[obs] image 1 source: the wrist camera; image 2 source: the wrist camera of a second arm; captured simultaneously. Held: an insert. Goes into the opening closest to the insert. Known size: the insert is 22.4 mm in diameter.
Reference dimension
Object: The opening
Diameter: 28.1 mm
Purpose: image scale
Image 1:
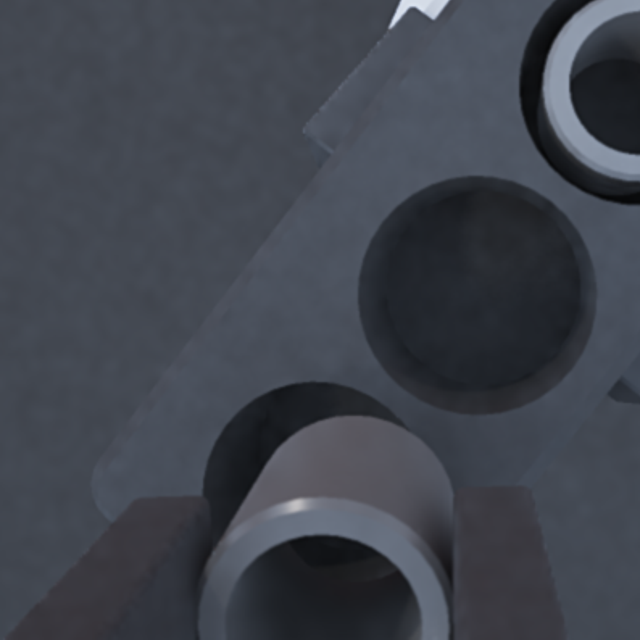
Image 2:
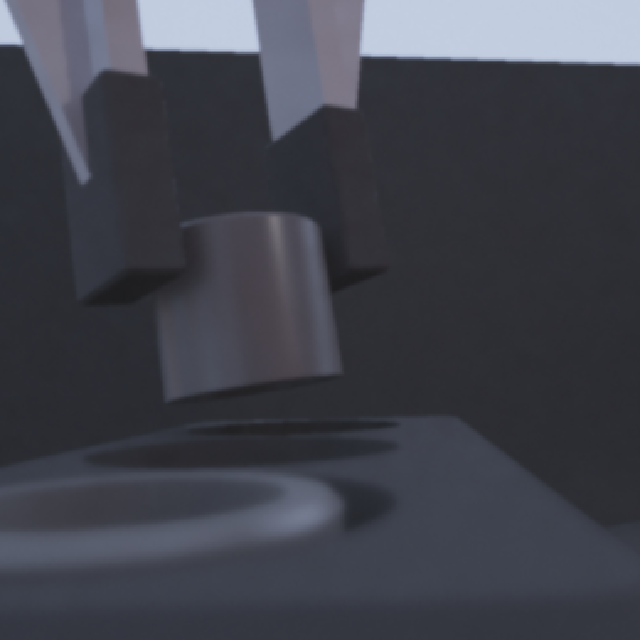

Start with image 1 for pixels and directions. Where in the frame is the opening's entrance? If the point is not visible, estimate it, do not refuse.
(316, 499)

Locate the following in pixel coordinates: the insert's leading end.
(355, 512)

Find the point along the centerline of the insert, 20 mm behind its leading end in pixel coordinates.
(324, 625)

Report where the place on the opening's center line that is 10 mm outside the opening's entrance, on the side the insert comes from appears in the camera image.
(290, 531)

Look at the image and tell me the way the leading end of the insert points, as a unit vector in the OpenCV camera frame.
[0.00, -0.12, 0.99]

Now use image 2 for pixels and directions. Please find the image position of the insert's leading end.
(256, 389)

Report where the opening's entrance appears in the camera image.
(294, 426)

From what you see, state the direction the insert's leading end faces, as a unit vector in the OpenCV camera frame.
[0.17, 0.98, -0.14]

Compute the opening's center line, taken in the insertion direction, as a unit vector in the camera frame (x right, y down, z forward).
[0.02, 1.00, -0.09]

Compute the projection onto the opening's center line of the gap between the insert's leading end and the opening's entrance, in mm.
5.1 mm

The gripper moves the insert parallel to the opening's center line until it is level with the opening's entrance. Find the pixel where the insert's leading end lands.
(256, 429)

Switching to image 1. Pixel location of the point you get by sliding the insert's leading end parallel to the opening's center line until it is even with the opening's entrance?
(364, 496)

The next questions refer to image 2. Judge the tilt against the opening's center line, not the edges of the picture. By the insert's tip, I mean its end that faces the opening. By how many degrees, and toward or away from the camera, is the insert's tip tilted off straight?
4.1 degrees, toward the camera.

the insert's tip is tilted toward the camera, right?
yes

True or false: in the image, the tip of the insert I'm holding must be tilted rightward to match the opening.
False

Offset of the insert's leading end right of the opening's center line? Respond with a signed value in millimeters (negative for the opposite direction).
-4.9

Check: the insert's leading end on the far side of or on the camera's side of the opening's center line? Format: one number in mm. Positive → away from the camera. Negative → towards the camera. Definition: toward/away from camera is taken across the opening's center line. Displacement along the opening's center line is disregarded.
-3.2

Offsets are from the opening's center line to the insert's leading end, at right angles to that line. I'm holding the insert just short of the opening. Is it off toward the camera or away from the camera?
It's off toward the camera.

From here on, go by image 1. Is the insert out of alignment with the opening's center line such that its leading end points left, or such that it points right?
left
